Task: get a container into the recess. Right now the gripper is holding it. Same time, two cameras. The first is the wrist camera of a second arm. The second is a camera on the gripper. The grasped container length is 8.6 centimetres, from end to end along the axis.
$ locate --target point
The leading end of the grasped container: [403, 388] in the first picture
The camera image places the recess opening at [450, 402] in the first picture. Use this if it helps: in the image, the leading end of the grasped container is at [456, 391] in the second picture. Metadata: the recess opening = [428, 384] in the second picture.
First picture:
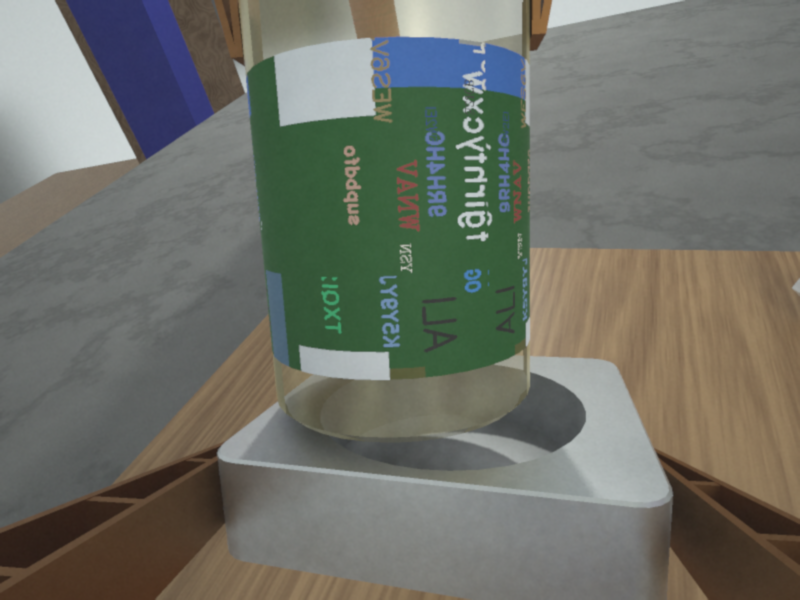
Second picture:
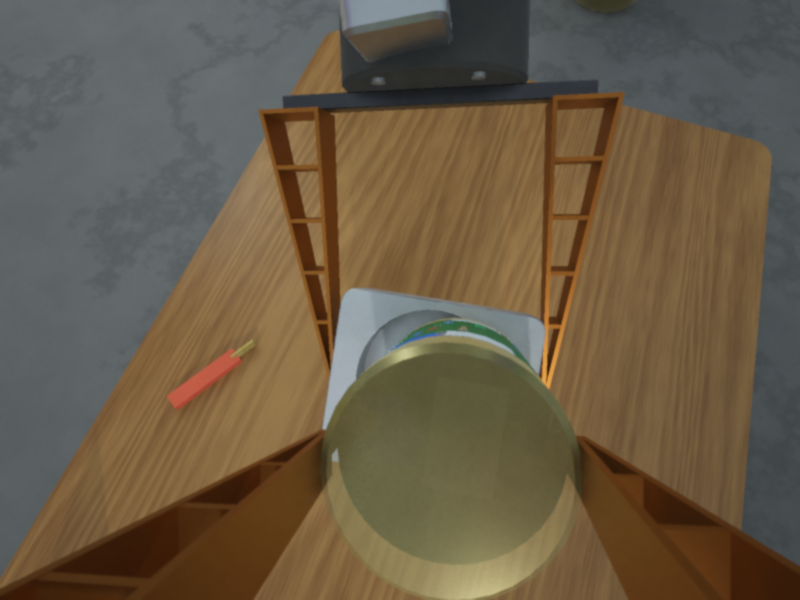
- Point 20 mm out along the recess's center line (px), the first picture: [447, 318]
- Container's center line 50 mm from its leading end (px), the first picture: [393, 171]
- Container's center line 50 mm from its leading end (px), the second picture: [452, 429]
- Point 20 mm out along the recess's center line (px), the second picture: [424, 395]
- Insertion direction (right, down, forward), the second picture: [0.12, -0.02, 0.99]
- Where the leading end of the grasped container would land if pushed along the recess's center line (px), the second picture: [456, 390]
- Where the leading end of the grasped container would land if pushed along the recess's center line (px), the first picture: [404, 399]
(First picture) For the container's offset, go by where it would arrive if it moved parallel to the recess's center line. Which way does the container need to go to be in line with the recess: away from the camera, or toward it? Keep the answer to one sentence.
It needs to go toward the camera.
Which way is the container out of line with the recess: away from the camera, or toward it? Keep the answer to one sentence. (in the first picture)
It is out of line away from the camera.
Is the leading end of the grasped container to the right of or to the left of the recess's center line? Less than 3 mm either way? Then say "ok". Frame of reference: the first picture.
Left
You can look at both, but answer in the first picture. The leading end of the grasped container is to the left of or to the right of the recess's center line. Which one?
Left
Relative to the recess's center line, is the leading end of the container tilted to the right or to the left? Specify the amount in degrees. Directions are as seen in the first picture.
0 degrees
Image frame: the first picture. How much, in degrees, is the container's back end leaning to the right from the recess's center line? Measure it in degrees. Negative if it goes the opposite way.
0
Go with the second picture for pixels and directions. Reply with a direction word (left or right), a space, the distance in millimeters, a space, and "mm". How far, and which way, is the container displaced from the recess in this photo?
right 10.9 mm
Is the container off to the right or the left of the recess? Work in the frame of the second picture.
It's off to the right.
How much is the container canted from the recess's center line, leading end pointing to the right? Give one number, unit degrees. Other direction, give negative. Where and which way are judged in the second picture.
0
